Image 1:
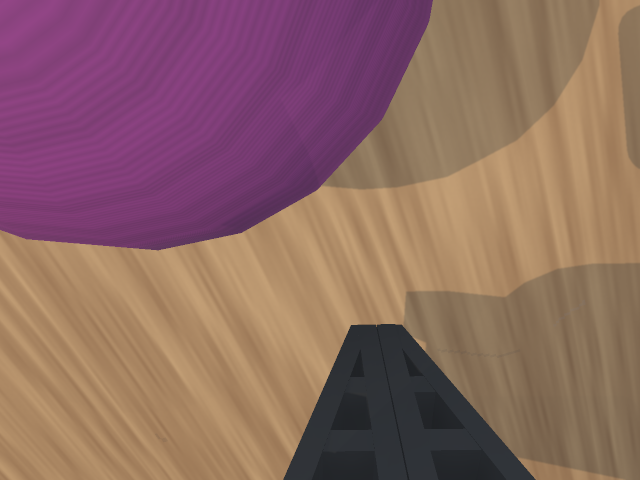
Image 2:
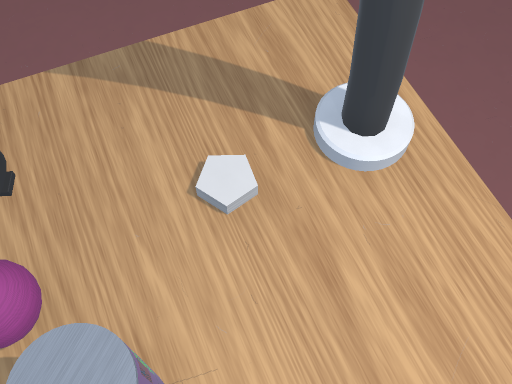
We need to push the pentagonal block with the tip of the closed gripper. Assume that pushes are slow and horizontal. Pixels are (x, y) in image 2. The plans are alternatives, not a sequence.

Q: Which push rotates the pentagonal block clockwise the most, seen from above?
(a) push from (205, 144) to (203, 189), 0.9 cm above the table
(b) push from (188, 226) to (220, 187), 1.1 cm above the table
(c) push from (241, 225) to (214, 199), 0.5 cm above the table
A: (c)
